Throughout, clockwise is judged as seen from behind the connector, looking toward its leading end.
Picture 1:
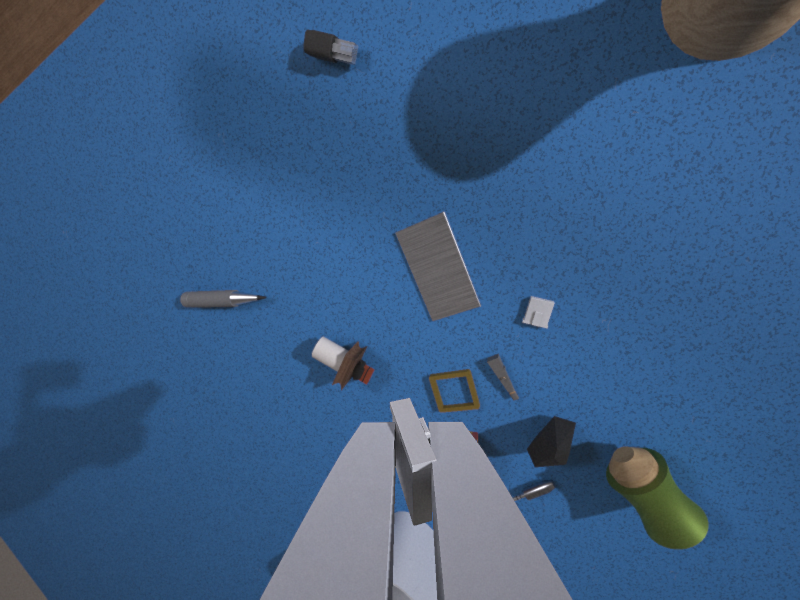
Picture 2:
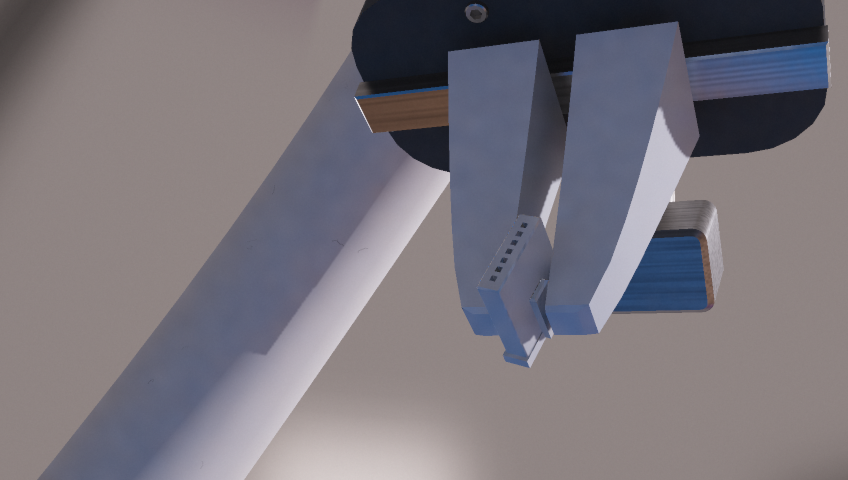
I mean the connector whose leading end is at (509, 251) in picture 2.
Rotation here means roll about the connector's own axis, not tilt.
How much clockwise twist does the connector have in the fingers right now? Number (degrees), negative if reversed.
-16
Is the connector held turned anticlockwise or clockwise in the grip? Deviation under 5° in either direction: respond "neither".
anticlockwise
